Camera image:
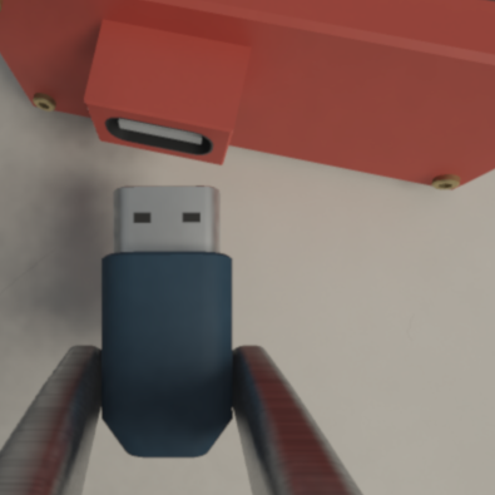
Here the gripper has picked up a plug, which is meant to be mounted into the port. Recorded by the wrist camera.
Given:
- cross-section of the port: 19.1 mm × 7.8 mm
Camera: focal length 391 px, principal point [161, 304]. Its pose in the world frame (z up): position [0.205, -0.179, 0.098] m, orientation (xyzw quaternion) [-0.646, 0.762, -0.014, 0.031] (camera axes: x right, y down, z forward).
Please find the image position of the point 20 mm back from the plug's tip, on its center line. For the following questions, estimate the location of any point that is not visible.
[166, 304]
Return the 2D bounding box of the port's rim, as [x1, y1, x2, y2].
[107, 118, 211, 154]
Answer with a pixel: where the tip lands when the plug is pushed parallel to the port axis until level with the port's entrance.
[178, 141]
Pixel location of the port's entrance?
[159, 137]
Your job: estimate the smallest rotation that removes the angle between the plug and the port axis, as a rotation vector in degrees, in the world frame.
[1, 2, -12]
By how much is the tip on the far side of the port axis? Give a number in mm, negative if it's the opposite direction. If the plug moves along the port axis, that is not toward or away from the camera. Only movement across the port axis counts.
0
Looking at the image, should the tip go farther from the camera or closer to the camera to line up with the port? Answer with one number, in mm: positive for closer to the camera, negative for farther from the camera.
0
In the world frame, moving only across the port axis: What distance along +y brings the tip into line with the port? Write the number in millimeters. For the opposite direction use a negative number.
+3
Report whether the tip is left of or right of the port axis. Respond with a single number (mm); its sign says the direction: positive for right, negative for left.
+4
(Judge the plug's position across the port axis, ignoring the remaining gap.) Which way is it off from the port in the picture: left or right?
Right
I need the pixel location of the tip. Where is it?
[166, 192]
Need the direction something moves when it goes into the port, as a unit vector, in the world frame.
[0.93, -0.37, 0.00]
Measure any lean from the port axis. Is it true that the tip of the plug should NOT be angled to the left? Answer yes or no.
yes
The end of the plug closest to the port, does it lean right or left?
It leans left.
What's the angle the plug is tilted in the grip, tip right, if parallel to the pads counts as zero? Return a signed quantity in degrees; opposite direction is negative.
0
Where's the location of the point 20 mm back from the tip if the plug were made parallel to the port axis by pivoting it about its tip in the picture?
[142, 301]
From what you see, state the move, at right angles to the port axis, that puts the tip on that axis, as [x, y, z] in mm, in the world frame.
[1.3, 3.3, 0.1]
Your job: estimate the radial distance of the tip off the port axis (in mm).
4
